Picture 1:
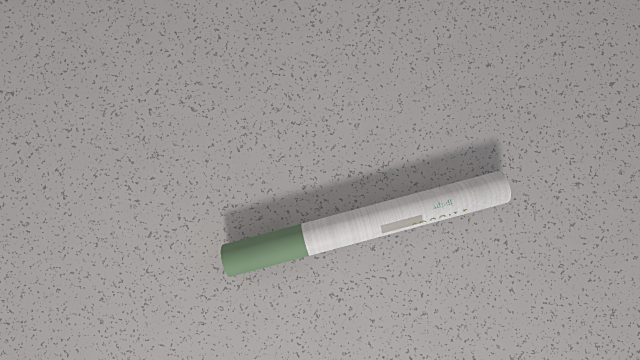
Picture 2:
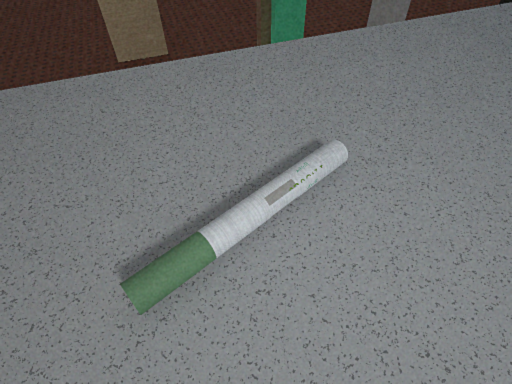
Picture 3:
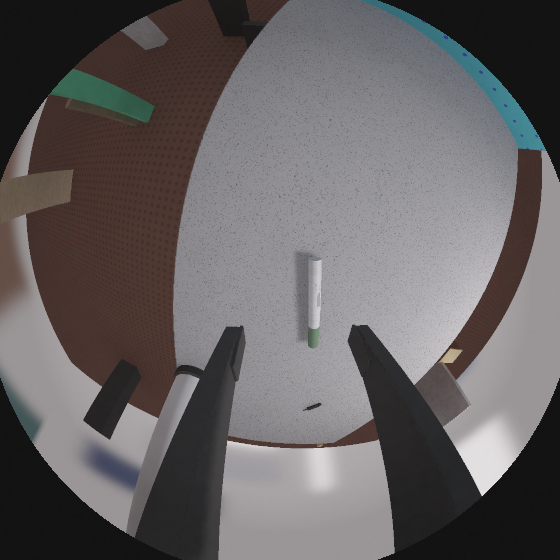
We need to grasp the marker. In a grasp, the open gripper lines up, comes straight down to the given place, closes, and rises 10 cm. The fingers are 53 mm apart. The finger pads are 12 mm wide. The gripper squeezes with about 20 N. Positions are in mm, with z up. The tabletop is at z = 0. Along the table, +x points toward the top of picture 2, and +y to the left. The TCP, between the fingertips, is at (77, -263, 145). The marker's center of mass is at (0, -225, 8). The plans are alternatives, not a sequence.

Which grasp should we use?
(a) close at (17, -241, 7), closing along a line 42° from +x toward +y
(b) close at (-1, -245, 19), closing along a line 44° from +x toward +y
(a)

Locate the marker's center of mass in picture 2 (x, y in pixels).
(251, 212)

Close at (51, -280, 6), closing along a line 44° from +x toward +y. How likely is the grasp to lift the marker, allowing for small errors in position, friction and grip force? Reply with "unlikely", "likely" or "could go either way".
could go either way

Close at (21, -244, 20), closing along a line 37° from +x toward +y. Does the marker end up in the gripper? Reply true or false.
false

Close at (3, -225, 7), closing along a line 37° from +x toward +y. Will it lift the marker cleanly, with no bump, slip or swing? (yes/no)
yes
